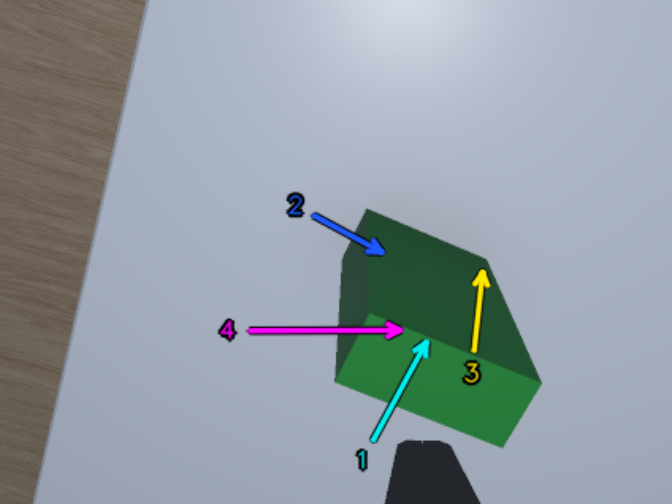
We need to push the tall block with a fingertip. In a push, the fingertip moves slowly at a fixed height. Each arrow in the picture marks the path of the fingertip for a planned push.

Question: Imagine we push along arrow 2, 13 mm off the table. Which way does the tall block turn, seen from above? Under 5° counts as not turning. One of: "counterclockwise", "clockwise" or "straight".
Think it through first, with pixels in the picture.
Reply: The push goes from (314, 215) to (381, 252).
In the picture, it goes mostly right.
The center of mass is at (424, 309). Projected to the push's height, it's at (416, 271).
The push's line passes through the center of mass.
Pushing right, through the center of mass, slides it with almost no turn.
Answer: straight
